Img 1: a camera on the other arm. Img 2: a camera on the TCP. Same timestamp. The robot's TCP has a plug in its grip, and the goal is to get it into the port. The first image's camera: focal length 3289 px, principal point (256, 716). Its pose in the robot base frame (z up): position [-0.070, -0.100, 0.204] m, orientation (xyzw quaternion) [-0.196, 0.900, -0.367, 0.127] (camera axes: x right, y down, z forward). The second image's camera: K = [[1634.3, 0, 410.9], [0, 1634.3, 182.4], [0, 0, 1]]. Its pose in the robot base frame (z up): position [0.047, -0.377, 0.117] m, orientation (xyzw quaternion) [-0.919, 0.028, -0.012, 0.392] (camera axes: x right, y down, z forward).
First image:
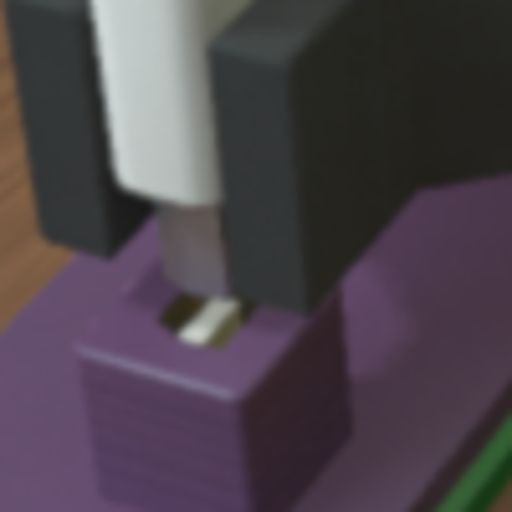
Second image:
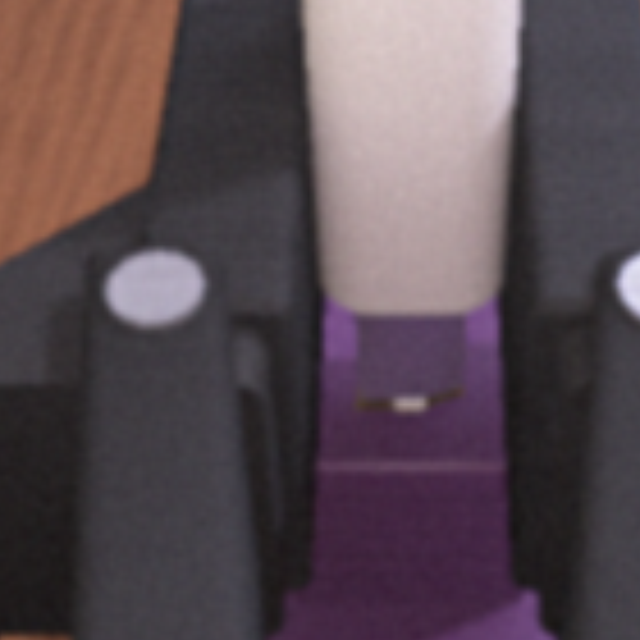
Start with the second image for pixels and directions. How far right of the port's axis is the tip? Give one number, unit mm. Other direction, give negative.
0
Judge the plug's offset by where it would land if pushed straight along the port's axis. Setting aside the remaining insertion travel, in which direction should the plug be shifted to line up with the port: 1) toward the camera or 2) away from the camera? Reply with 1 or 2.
2
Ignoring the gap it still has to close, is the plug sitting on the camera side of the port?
Yes
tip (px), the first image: (216, 269)
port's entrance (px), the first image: (208, 312)
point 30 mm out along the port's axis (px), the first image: (173, 21)
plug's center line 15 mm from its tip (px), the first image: (199, 128)
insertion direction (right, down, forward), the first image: [0.08, 0.71, 0.70]
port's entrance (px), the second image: (409, 362)
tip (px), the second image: (411, 357)
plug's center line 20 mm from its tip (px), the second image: (411, 148)
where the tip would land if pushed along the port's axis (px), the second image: (411, 386)
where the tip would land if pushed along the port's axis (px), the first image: (219, 298)
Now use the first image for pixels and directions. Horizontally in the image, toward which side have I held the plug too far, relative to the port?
The right.
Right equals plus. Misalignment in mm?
1 mm
